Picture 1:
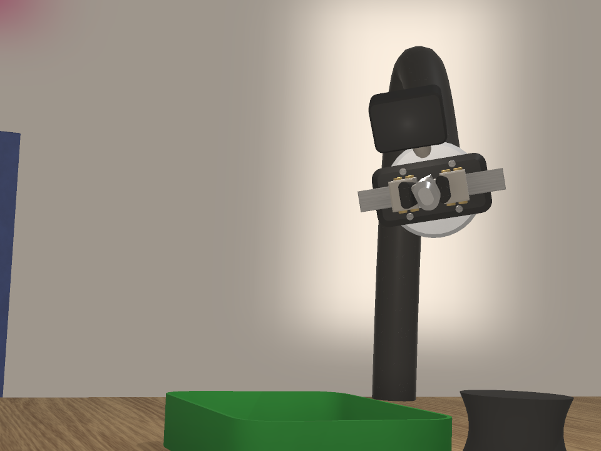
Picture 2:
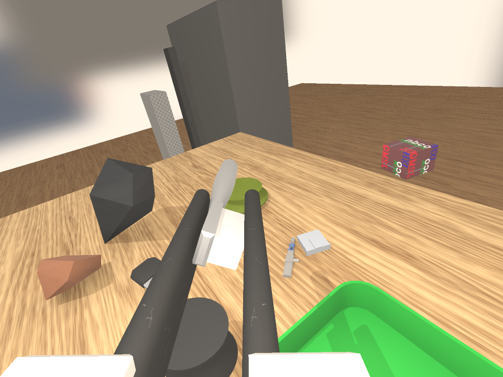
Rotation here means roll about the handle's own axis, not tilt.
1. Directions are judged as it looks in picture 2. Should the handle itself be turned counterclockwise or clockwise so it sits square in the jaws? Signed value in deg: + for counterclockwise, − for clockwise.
17.7
